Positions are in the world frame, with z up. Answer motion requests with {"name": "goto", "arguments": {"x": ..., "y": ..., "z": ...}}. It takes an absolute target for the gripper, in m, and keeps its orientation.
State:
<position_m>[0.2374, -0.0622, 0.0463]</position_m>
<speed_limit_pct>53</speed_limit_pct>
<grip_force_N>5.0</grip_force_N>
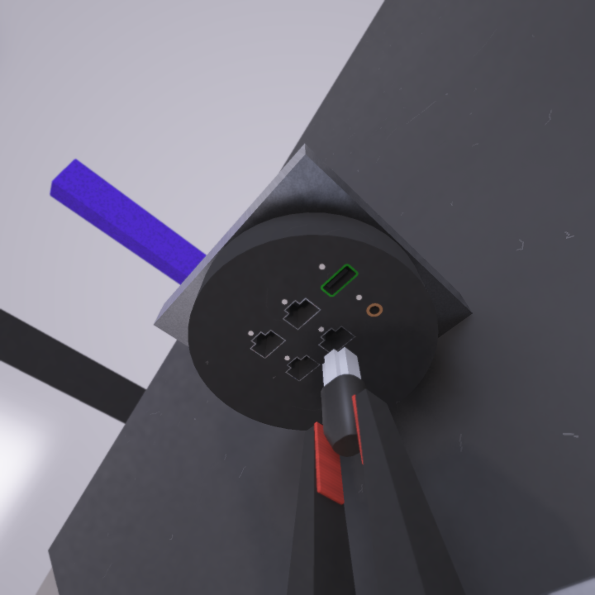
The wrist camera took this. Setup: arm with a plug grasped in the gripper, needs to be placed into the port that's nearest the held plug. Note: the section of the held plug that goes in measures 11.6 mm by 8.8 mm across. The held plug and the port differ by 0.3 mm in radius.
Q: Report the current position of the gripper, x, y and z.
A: [0.2374, -0.0622, 0.0463]
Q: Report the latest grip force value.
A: 5.0 N
